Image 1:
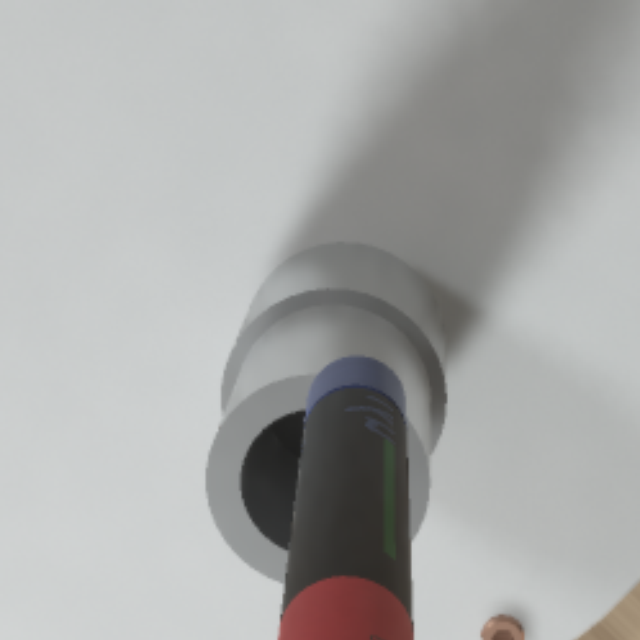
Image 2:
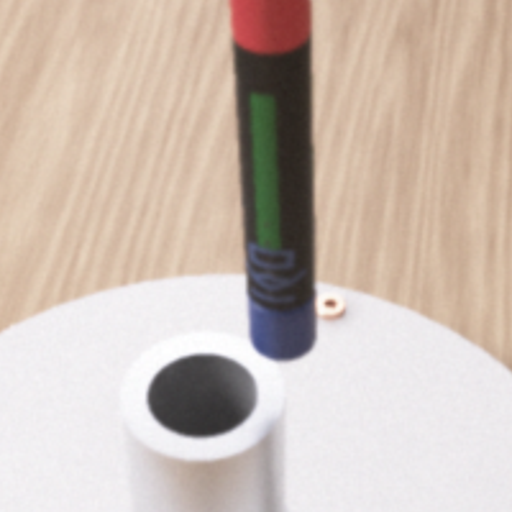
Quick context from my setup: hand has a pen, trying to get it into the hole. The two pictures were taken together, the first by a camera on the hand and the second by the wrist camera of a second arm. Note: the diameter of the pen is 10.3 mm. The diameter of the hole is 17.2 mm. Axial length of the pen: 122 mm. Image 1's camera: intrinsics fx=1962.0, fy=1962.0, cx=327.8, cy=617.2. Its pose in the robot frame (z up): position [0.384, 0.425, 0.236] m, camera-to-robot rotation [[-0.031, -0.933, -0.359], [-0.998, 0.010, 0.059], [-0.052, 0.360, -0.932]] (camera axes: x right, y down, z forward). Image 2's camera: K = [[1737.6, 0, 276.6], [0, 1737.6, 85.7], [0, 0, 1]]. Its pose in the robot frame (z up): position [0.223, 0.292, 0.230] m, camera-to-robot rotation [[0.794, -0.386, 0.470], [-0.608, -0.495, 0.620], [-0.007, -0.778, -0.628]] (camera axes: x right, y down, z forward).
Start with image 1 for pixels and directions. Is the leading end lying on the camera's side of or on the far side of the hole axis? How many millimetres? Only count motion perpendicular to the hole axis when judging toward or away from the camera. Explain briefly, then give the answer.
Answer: Image 1: leading end at x=356, y=400, hole at x=317, y=484
Image 2: leading end at x=283, y=339, hole at x=202, y=394
Let g be the gap along the axis, d the offset away from image 1's camera, and s the offset to the right in image 1
s ≈ 2.7 mm
In image 1 it looks -9.3 mm out along the axis: 0.3 g + 0.95 d - 0.02 s = -9.3
In image 2 it looks 7.3 mm out along the axis: 0.66 g - 0.29 d - 0.7 s = 7.3
Solving: g = 8.5 mm, d = -12.4 mm
So: 12.4 mm to the camera's side
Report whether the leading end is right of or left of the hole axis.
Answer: right
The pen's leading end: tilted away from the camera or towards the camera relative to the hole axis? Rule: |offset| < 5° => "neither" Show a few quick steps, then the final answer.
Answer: If it were straight, the pen would be seen about 15° from end-on
It's seen about 17° from end-on
Its tail end leans 17 - 15 = 2° away from the camera, so its leading end points towards the camera
So: neither
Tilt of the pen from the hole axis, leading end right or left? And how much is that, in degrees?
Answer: 2° left
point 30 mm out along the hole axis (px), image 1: x=299, y=576
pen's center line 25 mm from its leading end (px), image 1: x=353, y=481
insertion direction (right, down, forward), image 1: [0.05, -0.36, 0.93]
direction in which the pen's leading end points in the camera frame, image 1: [0.03, -0.40, 0.92]
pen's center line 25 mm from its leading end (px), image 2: x=278, y=223
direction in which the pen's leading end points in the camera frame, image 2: [0.03, 0.75, 0.66]
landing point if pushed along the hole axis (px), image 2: x=283, y=378
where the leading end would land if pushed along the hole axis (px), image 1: x=359, y=380
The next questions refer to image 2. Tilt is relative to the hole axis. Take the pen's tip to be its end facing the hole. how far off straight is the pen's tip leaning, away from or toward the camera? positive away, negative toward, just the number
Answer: +3°
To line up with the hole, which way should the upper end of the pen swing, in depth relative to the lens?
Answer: Away from the lens
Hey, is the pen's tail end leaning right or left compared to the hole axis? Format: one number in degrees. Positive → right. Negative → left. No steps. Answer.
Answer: -1
